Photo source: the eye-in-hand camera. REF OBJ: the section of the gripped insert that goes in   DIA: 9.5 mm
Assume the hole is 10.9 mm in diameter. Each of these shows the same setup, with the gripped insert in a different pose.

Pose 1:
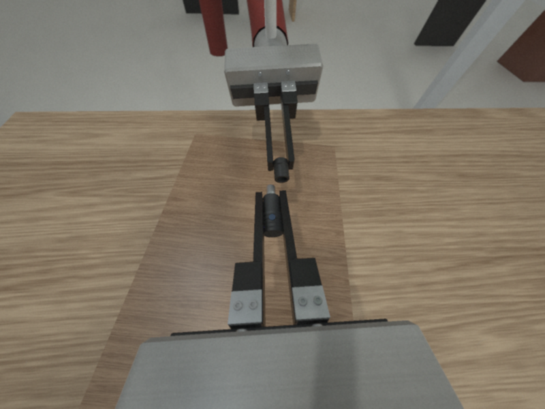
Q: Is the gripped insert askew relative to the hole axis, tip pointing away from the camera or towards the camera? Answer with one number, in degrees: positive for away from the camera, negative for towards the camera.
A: 11
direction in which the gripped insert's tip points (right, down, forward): [-0.05, -0.85, 0.52]
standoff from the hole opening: 8 mm

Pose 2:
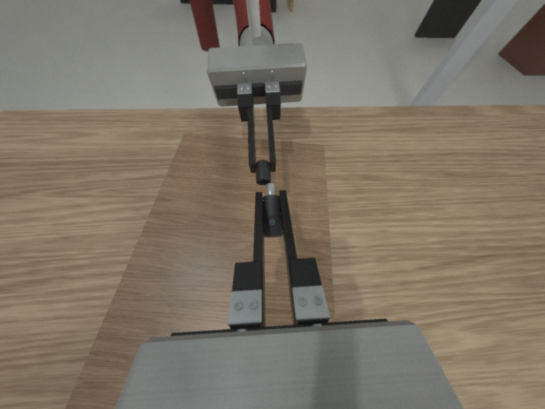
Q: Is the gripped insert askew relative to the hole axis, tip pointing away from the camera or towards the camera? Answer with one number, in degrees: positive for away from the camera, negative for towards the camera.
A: -3
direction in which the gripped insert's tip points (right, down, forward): [-0.05, -0.96, 0.28]
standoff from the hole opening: 6 mm

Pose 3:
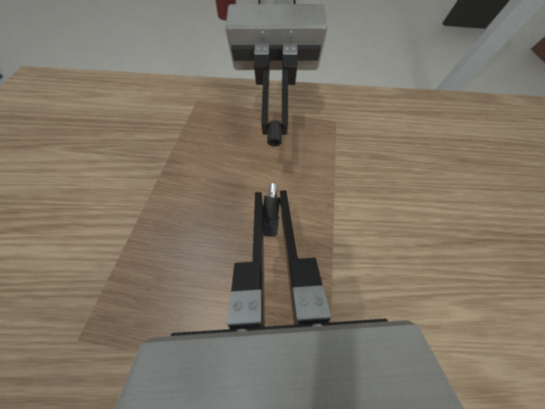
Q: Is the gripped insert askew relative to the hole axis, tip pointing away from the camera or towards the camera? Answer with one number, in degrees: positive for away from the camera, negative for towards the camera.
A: -24
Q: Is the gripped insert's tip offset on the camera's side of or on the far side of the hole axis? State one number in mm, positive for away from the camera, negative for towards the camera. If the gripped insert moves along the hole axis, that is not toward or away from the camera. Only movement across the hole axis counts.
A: -4
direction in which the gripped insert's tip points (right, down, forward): [0.10, -0.98, -0.14]
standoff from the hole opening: 49 mm

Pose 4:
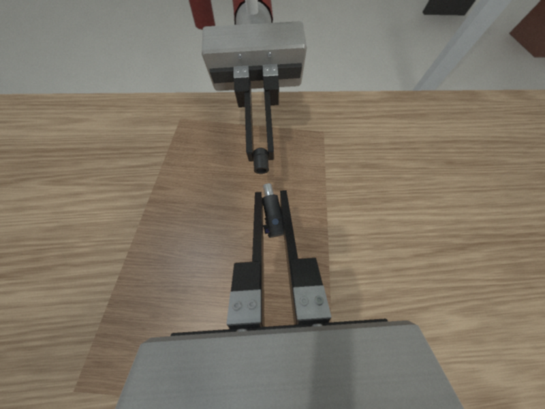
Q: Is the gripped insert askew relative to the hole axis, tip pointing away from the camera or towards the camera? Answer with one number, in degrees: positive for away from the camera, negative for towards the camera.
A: 1
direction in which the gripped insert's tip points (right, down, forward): [-0.20, -0.94, 0.26]
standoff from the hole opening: 17 mm

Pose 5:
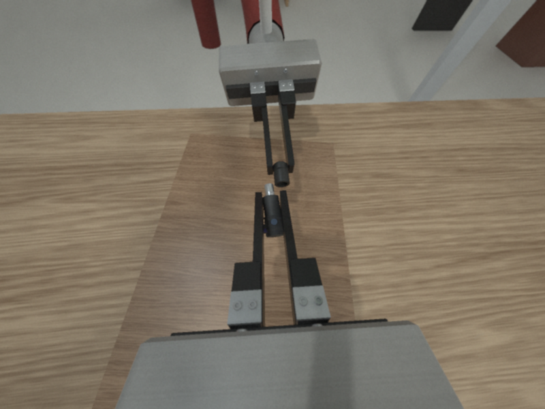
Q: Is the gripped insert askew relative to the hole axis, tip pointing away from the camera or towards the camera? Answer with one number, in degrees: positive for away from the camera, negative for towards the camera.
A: -2
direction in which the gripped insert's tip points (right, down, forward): [-0.14, -0.95, 0.28]
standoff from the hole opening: 0 mm

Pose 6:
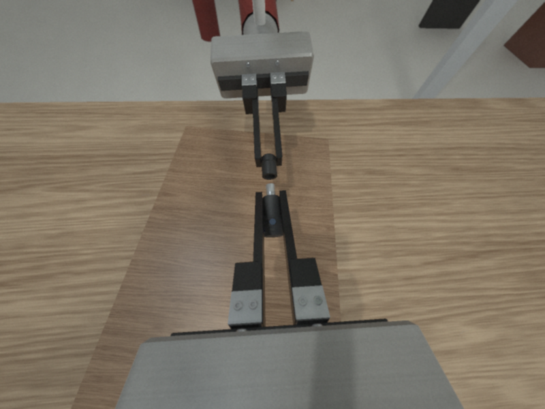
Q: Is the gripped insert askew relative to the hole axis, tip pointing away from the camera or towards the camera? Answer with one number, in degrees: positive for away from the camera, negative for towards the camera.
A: 0
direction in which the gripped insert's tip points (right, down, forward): [-0.06, -0.95, 0.30]
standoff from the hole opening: 9 mm

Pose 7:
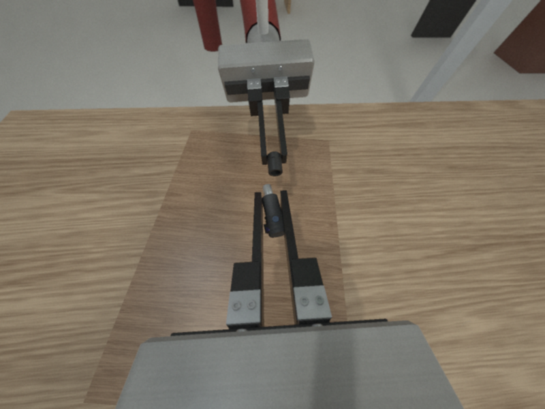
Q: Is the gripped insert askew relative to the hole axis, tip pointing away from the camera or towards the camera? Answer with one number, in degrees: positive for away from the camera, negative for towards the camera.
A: 5
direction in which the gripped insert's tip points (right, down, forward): [-0.23, -0.89, 0.40]
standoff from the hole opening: 18 mm

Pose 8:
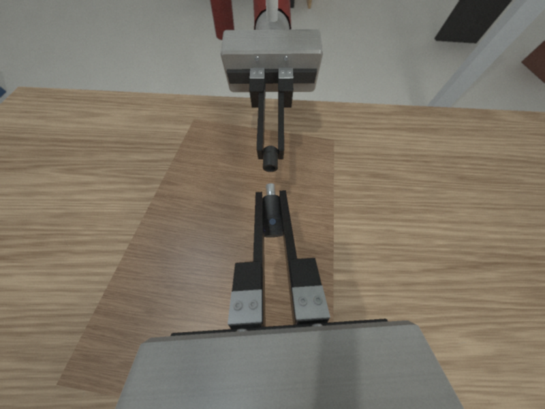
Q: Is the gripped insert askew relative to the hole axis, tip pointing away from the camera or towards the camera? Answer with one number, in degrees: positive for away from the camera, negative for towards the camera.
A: -1
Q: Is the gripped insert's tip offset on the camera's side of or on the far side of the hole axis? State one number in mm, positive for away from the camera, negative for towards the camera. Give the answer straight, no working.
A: 3
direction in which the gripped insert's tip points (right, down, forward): [-0.06, -0.95, 0.30]
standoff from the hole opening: 18 mm
